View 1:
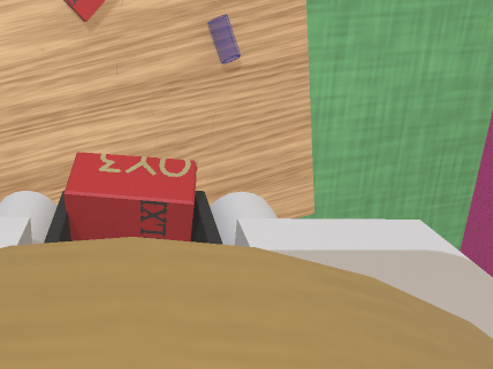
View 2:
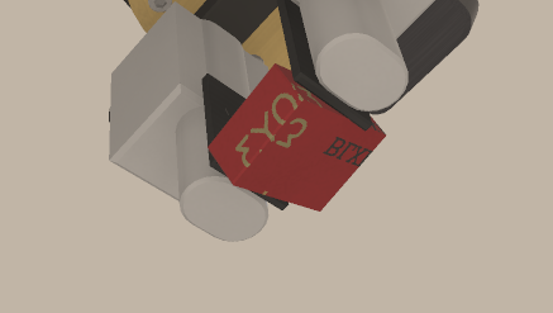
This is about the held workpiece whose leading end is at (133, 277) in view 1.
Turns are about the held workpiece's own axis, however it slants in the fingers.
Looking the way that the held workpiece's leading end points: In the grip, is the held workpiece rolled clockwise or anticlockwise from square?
clockwise
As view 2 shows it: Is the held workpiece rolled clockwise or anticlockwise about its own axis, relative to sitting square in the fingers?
anticlockwise
